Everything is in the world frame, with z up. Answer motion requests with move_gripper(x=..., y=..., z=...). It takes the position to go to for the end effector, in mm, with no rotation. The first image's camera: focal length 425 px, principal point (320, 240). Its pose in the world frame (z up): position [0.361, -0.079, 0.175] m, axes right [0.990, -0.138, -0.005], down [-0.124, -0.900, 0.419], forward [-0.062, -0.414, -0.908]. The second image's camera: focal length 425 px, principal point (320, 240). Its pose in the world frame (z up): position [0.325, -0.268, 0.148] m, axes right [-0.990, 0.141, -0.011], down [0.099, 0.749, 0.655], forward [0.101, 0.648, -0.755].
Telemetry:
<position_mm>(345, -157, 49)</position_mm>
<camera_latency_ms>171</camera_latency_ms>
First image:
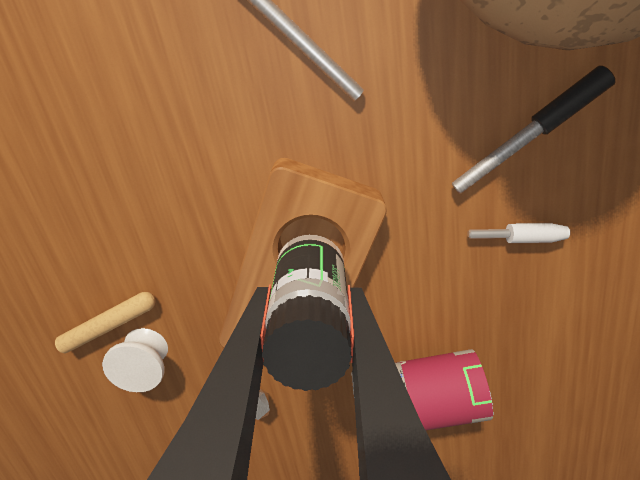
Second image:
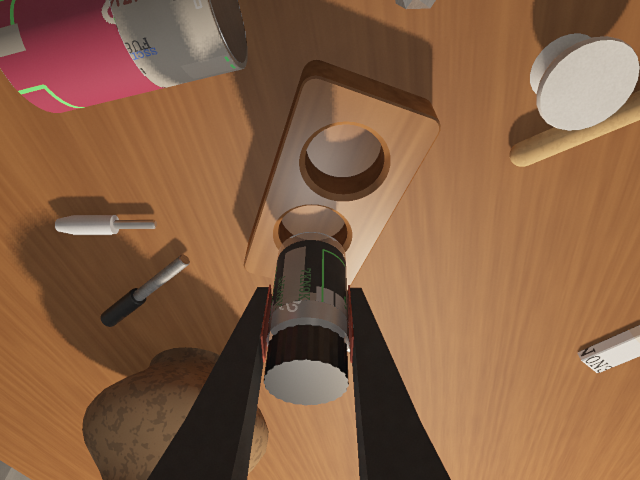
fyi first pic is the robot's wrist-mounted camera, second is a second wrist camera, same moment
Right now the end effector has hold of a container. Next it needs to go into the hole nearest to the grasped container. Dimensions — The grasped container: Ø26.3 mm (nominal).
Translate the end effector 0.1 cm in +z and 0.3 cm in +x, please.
move_gripper(x=348, y=-157, z=50)

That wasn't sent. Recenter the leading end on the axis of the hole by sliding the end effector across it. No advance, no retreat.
move_gripper(x=345, y=-157, z=49)
